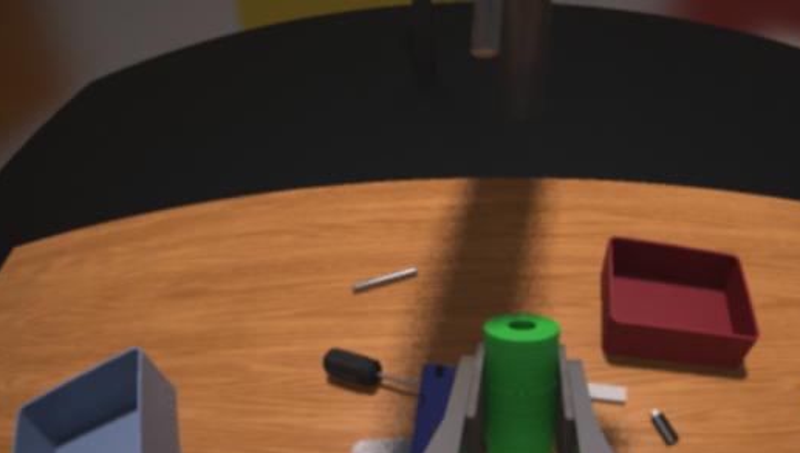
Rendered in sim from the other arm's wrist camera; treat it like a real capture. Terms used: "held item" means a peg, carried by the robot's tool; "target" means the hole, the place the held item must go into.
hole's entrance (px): (522, 325)
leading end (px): (484, 55)
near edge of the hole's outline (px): (522, 330)
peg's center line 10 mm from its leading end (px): (487, 18)
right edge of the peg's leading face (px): (494, 56)
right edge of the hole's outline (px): (536, 325)
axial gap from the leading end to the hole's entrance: 67.5 mm
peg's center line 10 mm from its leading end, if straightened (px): (485, 18)
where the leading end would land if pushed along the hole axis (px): (483, 318)
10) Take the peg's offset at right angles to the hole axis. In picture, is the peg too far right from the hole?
No
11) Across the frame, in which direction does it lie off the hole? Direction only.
left
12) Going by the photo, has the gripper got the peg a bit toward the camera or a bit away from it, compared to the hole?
A bit away from the camera, 5.3 mm.
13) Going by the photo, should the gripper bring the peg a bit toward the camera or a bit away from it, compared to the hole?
A bit toward the camera, 5.3 mm.
